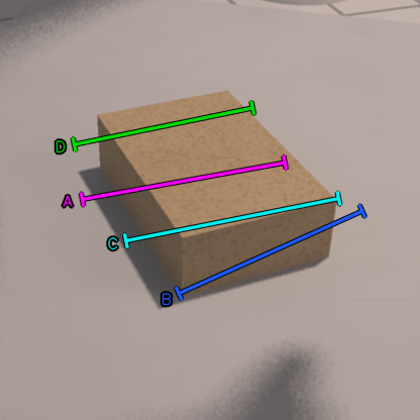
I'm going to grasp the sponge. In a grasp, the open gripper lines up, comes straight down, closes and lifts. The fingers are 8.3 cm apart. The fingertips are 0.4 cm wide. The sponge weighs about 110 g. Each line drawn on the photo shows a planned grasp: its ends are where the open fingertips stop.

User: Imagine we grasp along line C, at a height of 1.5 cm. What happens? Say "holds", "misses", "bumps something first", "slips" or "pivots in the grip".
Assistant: holds
